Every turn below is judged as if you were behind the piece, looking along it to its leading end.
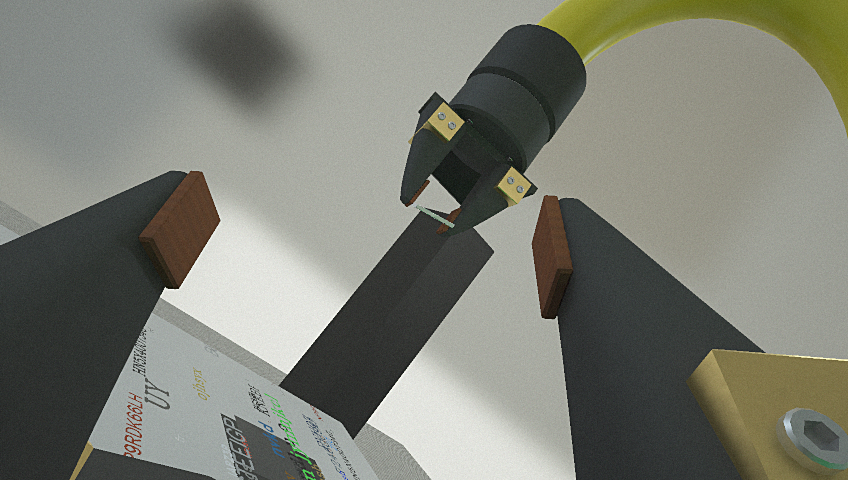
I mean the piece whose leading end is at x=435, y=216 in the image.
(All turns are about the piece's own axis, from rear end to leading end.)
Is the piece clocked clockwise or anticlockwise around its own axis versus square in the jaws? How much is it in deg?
12° clockwise
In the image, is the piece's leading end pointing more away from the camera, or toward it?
Toward
